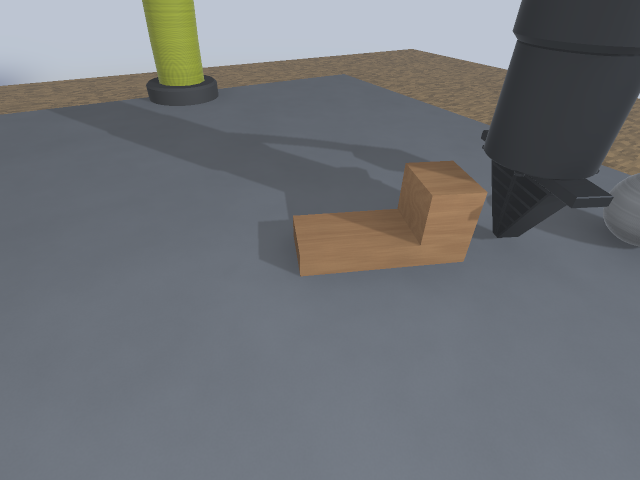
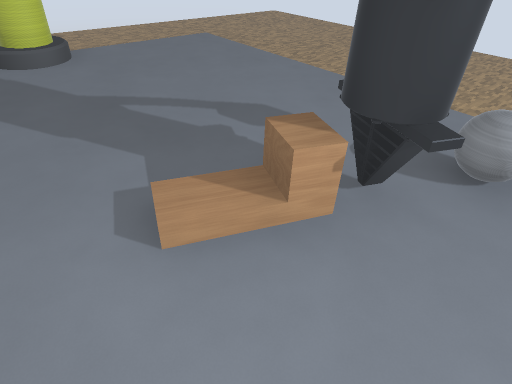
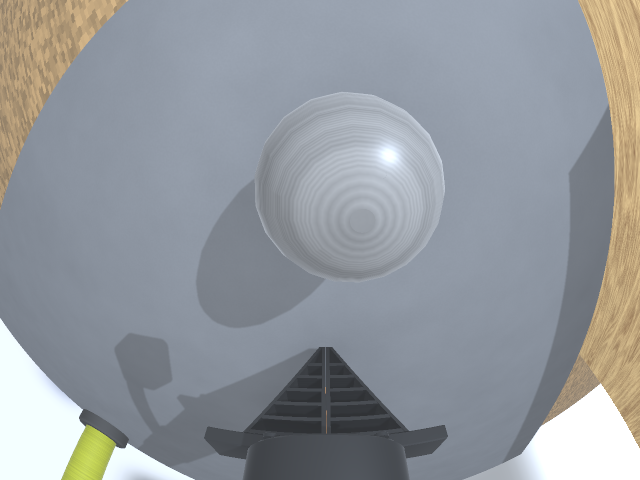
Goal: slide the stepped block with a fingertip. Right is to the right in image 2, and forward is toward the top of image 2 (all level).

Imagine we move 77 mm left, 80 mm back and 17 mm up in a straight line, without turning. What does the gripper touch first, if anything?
The stepped block
